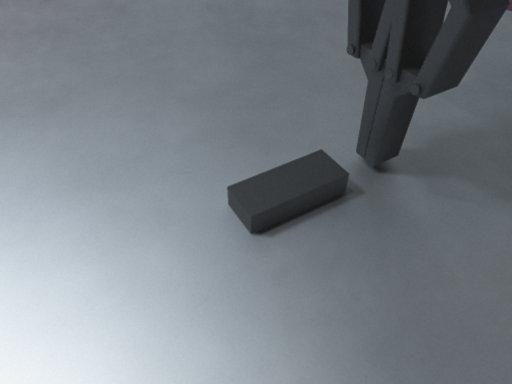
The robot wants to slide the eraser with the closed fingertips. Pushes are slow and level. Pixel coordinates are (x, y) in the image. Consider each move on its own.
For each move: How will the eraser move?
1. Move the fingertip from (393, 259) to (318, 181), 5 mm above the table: It slides, and turns counterclockwise by about 25° (seen from above).
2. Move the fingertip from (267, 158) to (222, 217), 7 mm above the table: It slides, and turns counterclockwise by about 25° (seen from above).
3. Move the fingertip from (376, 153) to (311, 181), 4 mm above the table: It slides along with almost no turn.
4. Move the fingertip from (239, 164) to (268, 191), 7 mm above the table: It slides, and turns counterclockwise by about 15° (seen from above).
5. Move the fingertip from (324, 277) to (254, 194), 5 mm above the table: It slides, and turns clockwise by about 40° (seen from above).
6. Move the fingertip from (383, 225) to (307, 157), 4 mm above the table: It slides, and turns counterclockwise by about 50° (seen from above).
